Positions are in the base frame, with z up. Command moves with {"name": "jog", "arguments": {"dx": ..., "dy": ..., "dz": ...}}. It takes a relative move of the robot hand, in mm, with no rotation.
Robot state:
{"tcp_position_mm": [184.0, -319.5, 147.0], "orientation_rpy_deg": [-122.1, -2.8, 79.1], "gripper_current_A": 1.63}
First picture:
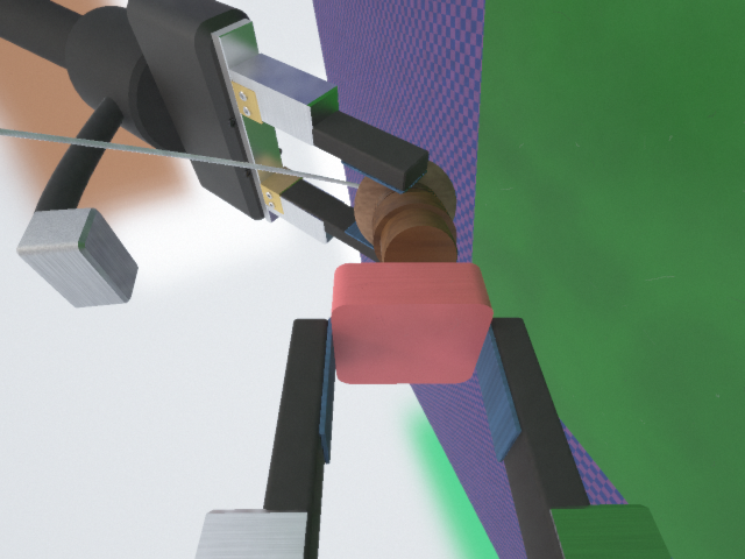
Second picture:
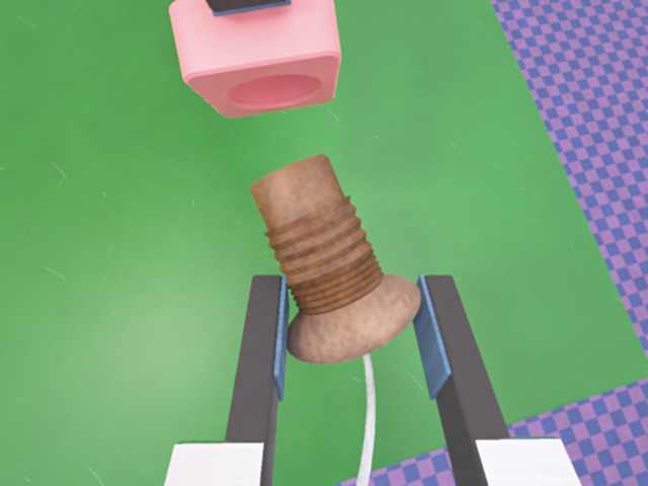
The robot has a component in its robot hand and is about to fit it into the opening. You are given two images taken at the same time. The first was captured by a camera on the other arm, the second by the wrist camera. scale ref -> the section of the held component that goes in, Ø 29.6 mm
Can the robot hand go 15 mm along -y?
{"name": "jog", "arguments": {"dx": 0.0, "dy": -15.0, "dz": 0.0}}

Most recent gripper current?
1.63 A
